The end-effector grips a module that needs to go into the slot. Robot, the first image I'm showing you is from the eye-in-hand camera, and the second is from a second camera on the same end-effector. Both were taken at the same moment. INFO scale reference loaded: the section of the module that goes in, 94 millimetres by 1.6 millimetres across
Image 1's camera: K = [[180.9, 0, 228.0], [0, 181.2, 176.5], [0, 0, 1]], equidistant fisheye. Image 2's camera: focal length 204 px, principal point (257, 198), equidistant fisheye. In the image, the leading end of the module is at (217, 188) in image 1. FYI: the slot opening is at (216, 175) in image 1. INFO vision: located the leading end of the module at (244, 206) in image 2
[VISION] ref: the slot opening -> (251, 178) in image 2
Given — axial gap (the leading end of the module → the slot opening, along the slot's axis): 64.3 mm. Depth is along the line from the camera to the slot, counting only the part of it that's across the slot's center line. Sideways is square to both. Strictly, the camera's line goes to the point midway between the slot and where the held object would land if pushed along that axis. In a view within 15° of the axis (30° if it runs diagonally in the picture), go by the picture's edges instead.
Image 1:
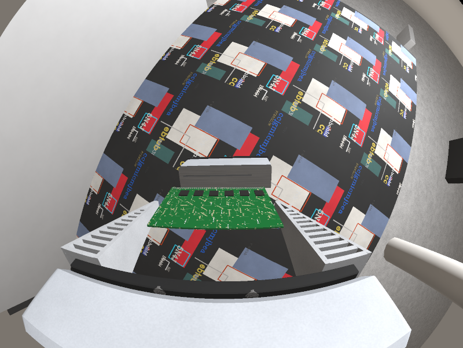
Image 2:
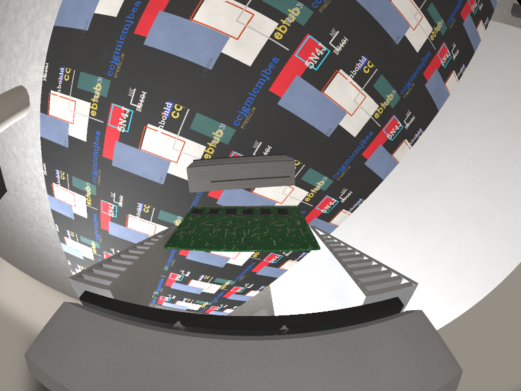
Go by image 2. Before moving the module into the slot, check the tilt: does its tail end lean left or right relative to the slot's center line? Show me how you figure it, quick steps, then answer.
Leading end at (244, 206)
50 mm back along its center line: (242, 234)
If it were straight, that would be at (248, 234)
The difference has a component of 6.6 px left
At about 1.52 px/mm, that's 6.6 / 1.52 = 4.3 mm
Its tail end leans asin(4.3 / 50) = 5° that way, so its leading end points right
So: left
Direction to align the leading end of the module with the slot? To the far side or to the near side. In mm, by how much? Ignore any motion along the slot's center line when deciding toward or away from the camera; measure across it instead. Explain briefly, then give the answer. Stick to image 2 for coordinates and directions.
Image 2: leading end at (244, 206), slot at (251, 178)
Image 1: leading end at (217, 188), slot at (216, 175)
Let g be the gap along the axis, d the offset away from image 2's camera, and s the offset to the right in image 2
s ≈ -12.0 mm
In image 2 it looks 21.4 mm out along the axis: 0.25 g + 0.96 d + 0.1 s = 21.4
In image 1 it looks 10.8 mm out along the axis: 0.35 g - 0.78 d + 0.53 s = 10.8
Solving: g = 64.2 mm, d = 6.8 mm
So: 6.8 mm to the near side
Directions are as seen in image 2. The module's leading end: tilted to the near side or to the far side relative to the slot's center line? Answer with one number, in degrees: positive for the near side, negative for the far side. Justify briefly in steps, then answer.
If it were straight, the module would be seen about 22° from end-on
It's seen about 22° from end-on
Its tail end leans 22 - 22 = 0°
So: 0
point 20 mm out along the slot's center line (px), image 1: (214, 180)
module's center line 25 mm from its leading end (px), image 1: (216, 199)
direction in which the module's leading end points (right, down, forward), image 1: [-0.02, -0.33, 0.94]
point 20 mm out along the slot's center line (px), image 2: (252, 183)
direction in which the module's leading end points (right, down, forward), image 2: [-0.02, -0.33, 0.94]
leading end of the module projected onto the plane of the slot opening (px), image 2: (242, 186)
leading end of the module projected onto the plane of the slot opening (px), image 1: (223, 169)
